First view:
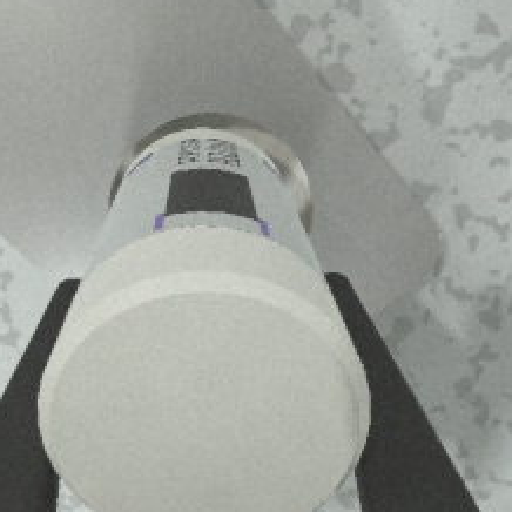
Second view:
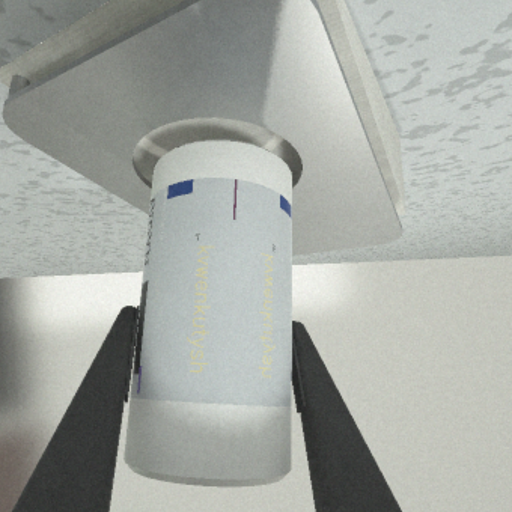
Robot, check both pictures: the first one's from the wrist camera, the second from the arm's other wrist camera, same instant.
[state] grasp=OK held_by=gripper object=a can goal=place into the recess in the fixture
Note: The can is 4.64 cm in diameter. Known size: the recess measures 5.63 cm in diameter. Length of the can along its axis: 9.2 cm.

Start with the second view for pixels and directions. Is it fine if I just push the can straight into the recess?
Yes. It's lined up and straight, so guide it straight in.
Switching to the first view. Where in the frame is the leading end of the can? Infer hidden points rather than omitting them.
(202, 210)
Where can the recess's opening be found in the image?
(210, 215)
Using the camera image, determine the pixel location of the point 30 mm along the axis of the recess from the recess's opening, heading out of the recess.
(213, 257)
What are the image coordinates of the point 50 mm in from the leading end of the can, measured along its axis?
(203, 293)
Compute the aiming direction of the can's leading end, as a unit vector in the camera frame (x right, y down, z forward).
[0.01, -0.36, 0.93]
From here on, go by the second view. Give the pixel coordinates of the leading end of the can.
(222, 176)
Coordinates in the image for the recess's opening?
(216, 172)
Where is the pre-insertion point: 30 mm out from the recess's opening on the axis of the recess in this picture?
(211, 257)
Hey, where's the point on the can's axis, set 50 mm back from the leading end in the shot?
(214, 322)
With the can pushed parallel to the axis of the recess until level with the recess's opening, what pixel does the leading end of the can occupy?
(222, 175)
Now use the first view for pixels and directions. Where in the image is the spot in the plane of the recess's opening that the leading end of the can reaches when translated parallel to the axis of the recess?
(202, 210)
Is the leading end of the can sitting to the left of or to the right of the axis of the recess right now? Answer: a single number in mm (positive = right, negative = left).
-2
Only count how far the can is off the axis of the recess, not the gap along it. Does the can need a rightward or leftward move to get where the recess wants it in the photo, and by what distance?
Rightward, 2 mm
